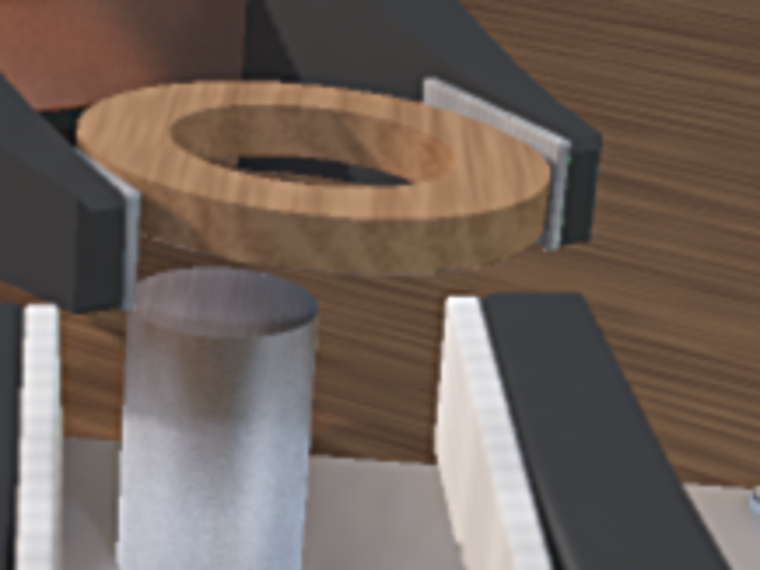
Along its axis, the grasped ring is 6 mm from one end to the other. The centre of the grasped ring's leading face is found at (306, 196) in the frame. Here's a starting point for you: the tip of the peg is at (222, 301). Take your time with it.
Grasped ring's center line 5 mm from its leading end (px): (311, 148)
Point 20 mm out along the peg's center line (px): (232, 126)
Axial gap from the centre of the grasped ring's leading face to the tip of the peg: 18 mm
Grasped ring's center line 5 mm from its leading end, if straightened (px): (309, 148)
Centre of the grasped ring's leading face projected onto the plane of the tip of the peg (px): (295, 364)

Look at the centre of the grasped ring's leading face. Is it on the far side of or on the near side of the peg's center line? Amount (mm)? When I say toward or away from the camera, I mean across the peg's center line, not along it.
Near side, 16 mm

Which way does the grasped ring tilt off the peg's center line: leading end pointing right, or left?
Left

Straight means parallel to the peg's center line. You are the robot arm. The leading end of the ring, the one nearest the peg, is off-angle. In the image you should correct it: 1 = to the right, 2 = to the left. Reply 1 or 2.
1

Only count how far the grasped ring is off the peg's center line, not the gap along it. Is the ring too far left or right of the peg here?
right

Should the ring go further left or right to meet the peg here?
left

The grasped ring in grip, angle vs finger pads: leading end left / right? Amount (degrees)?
Left, 3°

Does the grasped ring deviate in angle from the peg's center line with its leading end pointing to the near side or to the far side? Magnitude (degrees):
Near side, 1°
